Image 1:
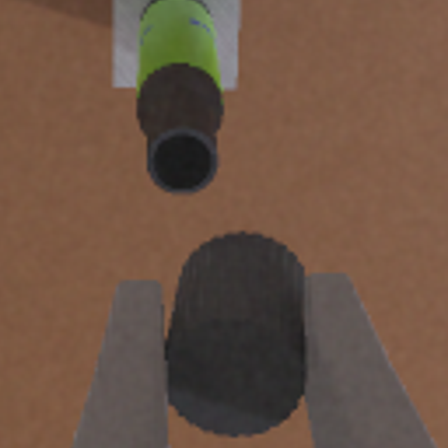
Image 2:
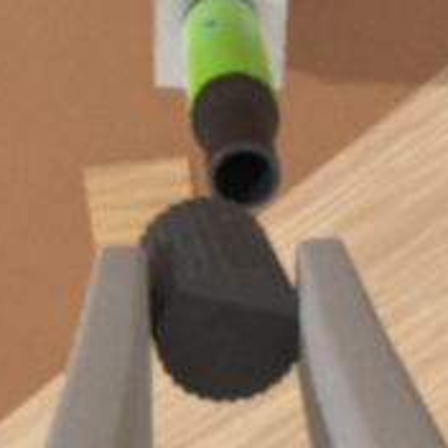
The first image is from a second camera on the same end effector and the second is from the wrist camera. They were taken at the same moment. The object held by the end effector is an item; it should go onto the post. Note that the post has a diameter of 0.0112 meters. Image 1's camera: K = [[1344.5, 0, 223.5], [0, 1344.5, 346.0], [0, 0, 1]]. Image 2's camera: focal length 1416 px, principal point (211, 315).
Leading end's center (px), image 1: (243, 289)
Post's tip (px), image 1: (182, 162)
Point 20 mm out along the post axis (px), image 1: (184, 216)
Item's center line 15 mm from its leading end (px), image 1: (236, 351)
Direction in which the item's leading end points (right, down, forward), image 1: [0.08, -0.55, 0.83]
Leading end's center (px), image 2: (202, 260)
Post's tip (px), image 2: (244, 178)
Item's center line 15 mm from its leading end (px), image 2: (222, 312)
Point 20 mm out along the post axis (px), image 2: (253, 238)
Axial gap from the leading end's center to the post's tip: 34 mm
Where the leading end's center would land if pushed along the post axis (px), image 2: (193, 152)
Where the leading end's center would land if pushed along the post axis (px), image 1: (231, 187)

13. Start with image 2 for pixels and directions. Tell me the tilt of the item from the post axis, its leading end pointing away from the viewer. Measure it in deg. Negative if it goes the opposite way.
2

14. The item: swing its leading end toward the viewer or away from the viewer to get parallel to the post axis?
Toward

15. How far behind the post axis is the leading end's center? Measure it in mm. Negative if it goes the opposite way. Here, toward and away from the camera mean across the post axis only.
-5

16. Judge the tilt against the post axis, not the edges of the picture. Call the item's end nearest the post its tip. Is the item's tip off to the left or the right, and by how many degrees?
The left, 7°

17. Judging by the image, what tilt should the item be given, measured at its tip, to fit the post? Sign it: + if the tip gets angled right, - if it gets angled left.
7°
